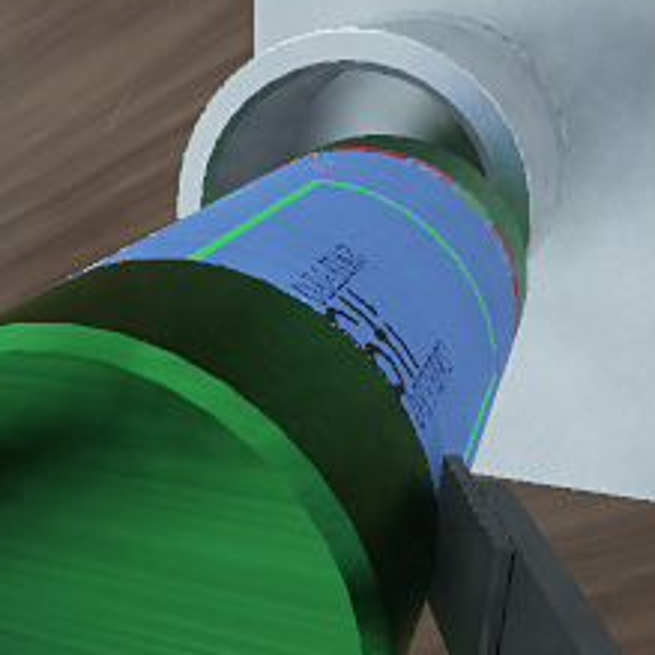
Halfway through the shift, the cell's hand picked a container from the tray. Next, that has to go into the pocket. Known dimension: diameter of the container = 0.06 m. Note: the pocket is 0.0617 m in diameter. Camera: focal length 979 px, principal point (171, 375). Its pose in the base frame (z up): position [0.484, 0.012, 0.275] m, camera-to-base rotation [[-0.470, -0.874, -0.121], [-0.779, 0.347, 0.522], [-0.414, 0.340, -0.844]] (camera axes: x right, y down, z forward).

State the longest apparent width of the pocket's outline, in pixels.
287 px
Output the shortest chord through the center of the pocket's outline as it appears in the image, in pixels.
277 px
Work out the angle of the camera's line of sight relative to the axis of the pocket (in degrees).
19°
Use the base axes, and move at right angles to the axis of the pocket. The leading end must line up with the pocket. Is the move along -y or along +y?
+y
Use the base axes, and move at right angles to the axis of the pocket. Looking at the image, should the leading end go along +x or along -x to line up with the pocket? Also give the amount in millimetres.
+x, 14.2 mm
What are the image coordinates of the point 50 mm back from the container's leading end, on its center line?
(312, 353)
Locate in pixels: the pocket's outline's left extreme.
(208, 207)
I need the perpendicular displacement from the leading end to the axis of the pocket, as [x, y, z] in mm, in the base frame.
[14.2, 3.1, 0.0]
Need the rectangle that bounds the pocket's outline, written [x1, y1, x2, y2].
[209, 71, 490, 355]
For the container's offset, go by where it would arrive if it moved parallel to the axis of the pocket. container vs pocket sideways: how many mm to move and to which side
10.0 mm, left
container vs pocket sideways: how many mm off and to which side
10.0 mm, right
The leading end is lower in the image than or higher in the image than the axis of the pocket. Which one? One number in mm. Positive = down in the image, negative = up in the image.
+10.6
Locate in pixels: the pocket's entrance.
(341, 220)
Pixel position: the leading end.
(378, 277)
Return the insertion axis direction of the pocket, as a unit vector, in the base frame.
[0.00, 0.00, -1.00]
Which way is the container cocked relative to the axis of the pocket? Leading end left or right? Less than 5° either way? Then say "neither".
neither
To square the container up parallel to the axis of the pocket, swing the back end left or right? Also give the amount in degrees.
left, 1°
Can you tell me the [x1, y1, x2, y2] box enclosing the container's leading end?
[254, 144, 517, 400]
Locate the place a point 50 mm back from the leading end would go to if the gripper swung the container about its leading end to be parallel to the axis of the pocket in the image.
(308, 353)
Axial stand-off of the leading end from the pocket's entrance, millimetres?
4.0 mm
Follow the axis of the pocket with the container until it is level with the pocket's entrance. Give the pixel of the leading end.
(383, 272)
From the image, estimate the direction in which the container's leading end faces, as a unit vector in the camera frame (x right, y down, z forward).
[0.40, -0.34, 0.85]
